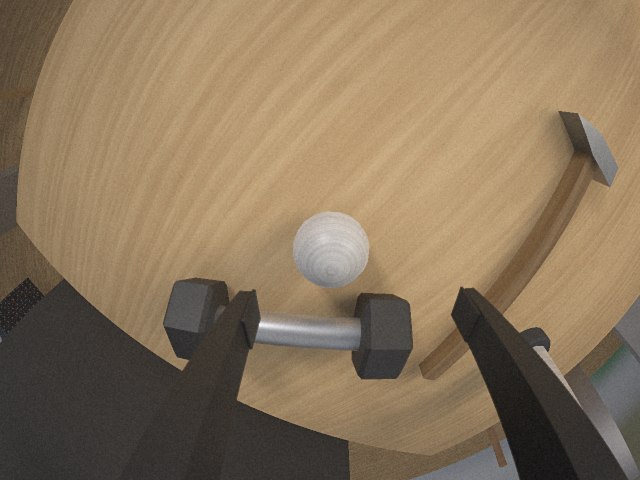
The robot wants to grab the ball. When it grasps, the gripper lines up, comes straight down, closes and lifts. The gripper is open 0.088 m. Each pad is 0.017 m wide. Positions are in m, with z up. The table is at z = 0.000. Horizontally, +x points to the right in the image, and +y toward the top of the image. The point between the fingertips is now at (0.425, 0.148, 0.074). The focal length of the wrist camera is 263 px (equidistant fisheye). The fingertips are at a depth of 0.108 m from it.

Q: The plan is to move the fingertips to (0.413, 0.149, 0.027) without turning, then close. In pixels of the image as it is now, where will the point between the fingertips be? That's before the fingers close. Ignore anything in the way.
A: (331, 251)

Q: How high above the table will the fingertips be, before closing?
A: 0.027 m

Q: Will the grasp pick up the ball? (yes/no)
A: yes
